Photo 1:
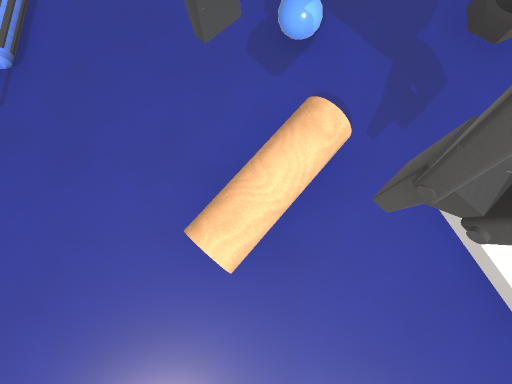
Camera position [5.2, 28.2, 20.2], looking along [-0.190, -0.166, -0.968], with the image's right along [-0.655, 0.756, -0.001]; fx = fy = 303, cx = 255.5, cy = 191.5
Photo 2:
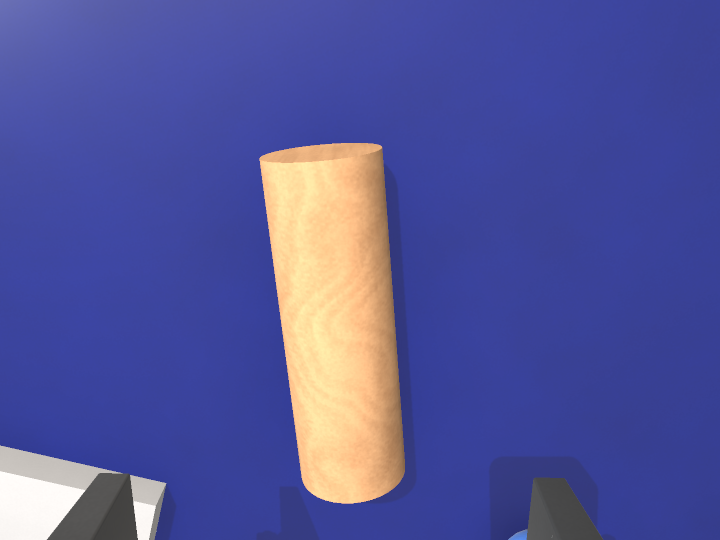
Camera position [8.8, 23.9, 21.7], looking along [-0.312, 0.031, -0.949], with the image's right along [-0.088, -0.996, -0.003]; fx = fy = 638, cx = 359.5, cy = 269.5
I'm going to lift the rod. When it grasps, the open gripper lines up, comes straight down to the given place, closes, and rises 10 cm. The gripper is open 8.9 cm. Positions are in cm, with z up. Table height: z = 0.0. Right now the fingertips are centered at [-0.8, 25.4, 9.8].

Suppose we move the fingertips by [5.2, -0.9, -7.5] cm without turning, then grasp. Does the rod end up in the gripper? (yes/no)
yes
